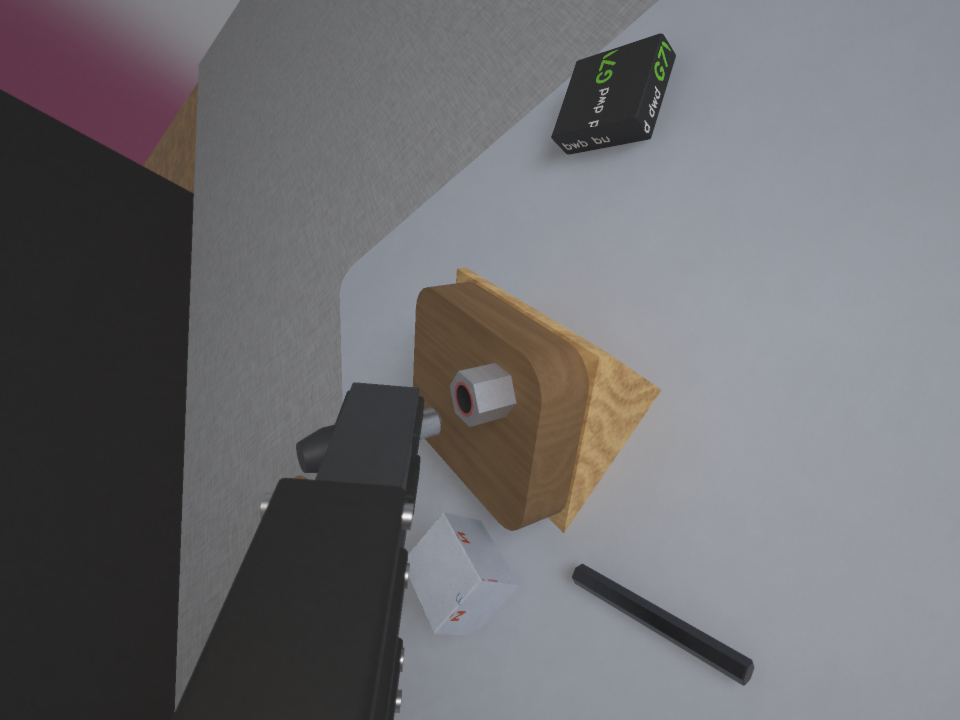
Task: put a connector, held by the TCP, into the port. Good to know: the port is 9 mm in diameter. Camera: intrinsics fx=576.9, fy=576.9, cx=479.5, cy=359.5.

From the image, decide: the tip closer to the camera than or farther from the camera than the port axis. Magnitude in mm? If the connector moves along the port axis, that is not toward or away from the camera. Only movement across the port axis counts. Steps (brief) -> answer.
Tip at (437, 420), port at (463, 399)
Gap along the axis ≈ 9.2 mm
Pushed straight in, it lands at (463, 413)
Its miss has a component of 3.8 px farther from the camera
Scale that way ≈ 1.54 px/mm
Offset = 3.8 / 1.54 = 2.5 mm
Answer: Farther, 2.5 mm
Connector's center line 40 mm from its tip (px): (304, 456)
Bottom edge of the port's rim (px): (467, 413)
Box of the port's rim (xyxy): [456, 384, 471, 413]
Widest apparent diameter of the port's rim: 29 px
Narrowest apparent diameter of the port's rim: 14 px
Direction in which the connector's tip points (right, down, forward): [0.84, -0.19, 0.51]
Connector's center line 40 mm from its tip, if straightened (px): (304, 455)
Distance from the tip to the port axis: 4.8 mm
